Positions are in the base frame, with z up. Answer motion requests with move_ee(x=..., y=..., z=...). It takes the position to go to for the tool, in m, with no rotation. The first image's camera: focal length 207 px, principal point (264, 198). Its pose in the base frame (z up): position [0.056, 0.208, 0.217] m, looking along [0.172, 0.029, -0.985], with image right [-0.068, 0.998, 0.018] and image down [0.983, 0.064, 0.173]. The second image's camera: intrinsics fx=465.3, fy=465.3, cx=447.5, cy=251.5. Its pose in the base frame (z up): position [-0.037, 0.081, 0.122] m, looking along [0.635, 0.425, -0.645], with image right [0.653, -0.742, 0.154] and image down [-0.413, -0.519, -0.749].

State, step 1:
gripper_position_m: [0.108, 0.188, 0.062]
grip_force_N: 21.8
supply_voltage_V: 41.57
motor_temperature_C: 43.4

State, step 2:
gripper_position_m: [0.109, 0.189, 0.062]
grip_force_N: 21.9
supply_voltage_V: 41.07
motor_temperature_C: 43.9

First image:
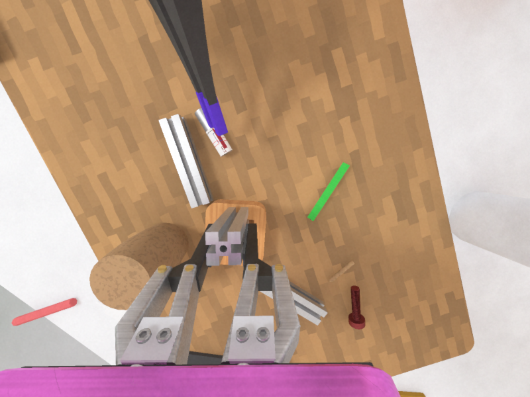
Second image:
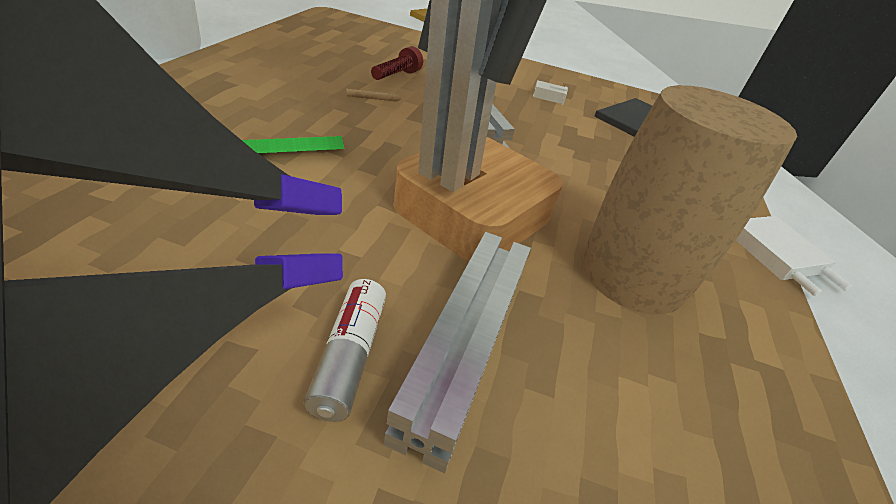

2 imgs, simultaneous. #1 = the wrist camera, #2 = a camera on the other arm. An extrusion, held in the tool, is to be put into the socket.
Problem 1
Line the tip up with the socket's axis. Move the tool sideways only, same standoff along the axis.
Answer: move_ee(x=0.123, y=0.194, z=0.062)
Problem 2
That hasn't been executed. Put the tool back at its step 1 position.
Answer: move_ee(x=0.108, y=0.188, z=0.062)
